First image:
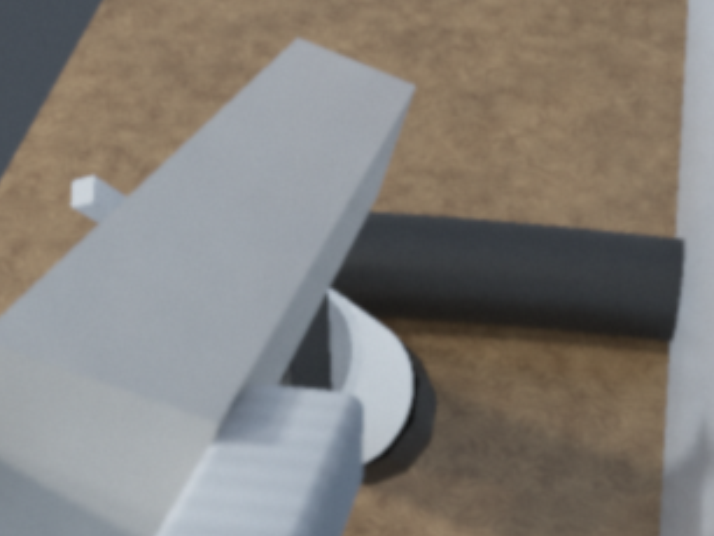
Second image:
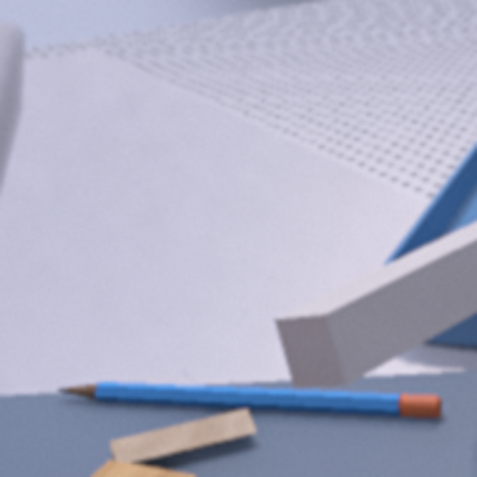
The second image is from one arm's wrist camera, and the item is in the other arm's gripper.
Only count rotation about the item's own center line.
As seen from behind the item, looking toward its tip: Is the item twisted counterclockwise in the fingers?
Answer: No

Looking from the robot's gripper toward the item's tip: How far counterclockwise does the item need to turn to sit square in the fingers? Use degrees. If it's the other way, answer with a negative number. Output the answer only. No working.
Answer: 16.6

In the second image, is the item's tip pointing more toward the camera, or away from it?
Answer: Toward
